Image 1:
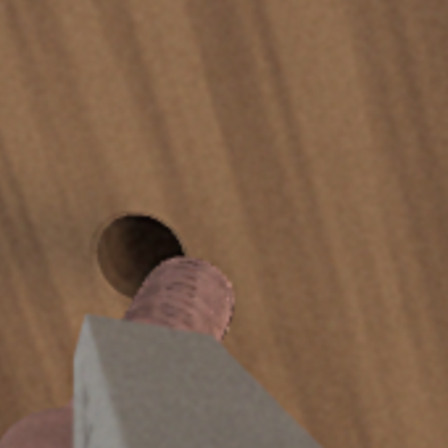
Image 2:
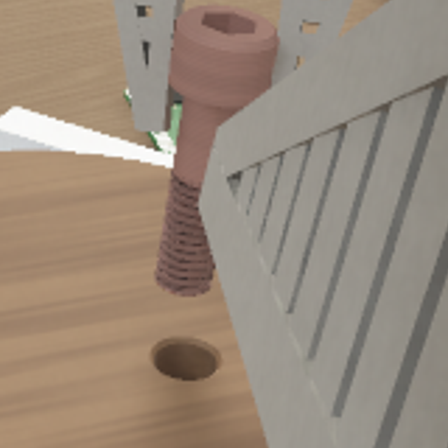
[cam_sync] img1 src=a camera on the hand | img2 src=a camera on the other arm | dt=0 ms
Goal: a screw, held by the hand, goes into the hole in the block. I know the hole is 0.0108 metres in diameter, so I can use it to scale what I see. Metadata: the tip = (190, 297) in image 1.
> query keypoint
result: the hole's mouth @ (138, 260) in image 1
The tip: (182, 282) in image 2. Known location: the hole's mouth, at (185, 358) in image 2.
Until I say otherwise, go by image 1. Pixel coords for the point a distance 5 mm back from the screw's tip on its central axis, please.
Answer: (178, 319)

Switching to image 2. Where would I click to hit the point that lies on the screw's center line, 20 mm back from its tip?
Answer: (202, 171)

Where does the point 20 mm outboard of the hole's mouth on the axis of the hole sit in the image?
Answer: (198, 254)

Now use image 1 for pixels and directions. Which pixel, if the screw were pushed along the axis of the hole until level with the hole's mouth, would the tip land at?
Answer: (212, 265)

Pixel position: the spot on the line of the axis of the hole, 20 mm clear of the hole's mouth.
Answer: (75, 333)

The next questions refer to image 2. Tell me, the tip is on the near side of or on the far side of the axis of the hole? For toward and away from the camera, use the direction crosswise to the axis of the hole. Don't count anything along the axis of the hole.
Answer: Far side

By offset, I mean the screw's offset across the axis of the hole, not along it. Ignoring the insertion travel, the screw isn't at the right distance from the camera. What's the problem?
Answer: It's too far from the camera.

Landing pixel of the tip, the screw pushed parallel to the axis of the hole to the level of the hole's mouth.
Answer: (177, 327)

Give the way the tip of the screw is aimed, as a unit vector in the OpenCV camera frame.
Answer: [-0.12, 0.73, 0.68]

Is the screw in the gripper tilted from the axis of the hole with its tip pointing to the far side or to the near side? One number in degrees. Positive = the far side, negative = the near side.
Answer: -2
